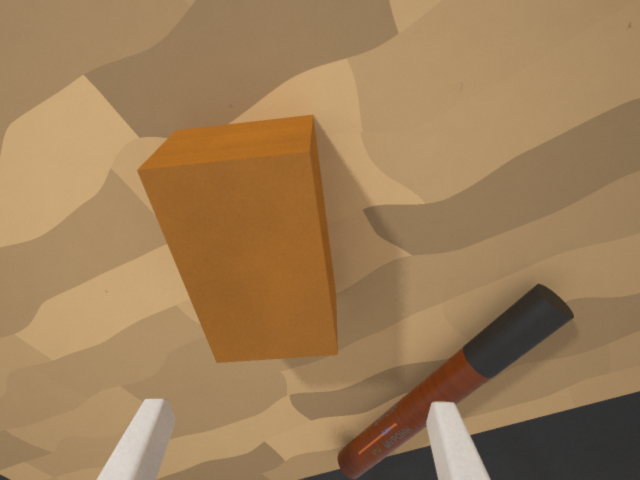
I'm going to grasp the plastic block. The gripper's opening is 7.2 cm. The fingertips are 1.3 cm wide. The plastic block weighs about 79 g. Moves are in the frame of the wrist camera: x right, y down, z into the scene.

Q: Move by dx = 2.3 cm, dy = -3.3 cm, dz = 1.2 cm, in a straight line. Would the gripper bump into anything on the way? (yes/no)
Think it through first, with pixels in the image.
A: Path of the gripper's tip: [299, 411] to [375, 288]
Height above the table: 5.2 cm to 2.3 cm
After 3.4 cm, a finger hits the plastic block at [232, 317].
Answer: yes
